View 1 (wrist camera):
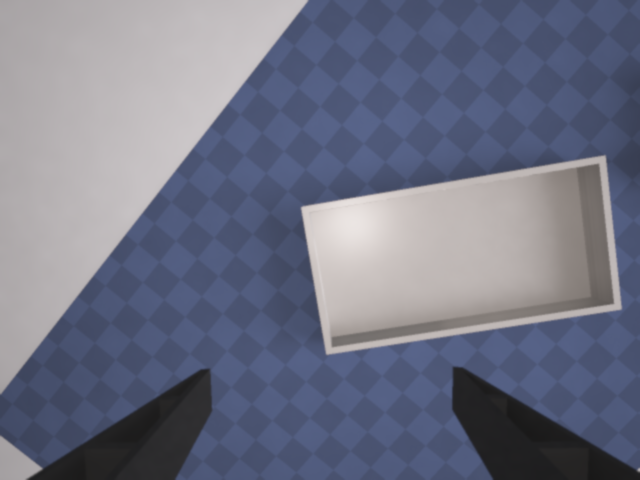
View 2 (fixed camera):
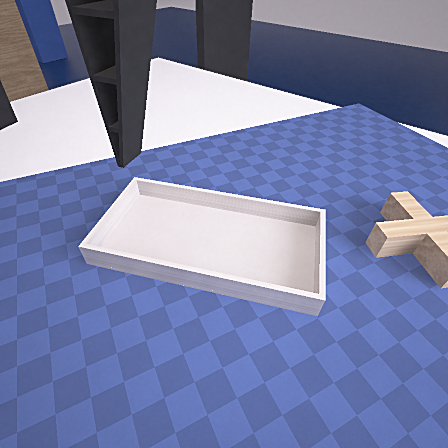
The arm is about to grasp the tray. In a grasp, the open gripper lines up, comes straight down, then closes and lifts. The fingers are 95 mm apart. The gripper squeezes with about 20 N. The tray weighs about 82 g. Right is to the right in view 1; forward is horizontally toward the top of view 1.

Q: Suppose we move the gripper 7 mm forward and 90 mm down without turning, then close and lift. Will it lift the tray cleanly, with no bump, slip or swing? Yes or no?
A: Yes

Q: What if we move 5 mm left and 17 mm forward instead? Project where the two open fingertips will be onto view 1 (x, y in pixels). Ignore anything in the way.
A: [197, 348] and [440, 346]

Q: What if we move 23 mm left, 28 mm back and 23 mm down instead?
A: [182, 420] and [383, 419]

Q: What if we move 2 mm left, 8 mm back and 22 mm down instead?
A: [224, 383] and [430, 381]

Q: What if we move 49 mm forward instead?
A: [208, 268] and [456, 265]

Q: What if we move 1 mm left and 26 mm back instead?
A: [210, 450] and [448, 450]

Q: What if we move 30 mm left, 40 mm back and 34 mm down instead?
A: [178, 430] and [365, 429]
